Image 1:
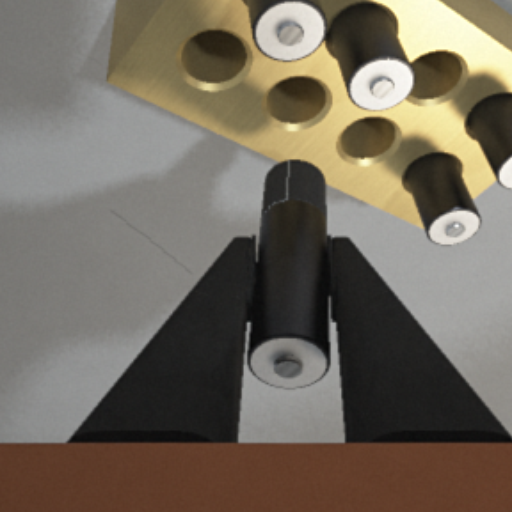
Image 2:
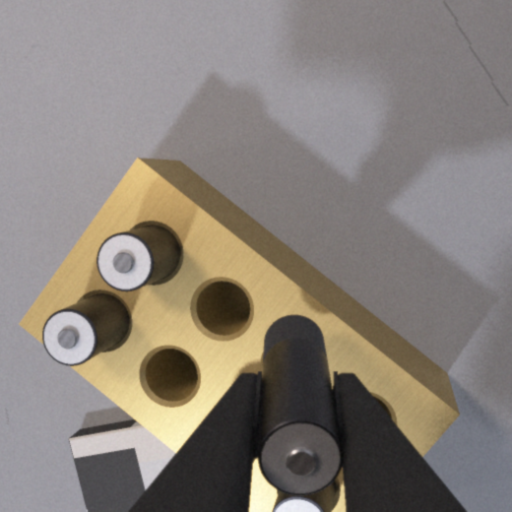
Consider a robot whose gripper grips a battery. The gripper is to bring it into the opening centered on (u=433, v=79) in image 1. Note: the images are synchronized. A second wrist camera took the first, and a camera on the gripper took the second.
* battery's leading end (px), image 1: [295, 183]
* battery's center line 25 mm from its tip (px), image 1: [292, 259]
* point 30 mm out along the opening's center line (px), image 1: [476, 164]
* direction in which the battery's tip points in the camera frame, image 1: [0.03, -0.52, 0.85]
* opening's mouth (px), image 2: [169, 376]
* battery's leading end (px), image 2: [294, 342]
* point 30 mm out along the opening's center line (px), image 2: [127, 415]
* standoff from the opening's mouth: 16.2 mm
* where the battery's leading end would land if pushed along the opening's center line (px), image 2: [302, 327]
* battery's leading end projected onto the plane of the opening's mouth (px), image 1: [286, 137]

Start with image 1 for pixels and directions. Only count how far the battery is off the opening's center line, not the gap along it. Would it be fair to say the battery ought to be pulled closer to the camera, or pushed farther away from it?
pulled

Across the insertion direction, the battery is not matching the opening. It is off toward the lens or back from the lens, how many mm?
Back from the lens, 3.2 mm.

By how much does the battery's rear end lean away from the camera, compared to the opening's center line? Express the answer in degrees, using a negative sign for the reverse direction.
-11

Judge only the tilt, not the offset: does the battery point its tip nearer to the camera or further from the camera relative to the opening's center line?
further

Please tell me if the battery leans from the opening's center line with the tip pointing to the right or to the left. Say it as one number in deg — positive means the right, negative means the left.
6

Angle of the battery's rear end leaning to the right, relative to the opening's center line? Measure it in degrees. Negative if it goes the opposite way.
-6
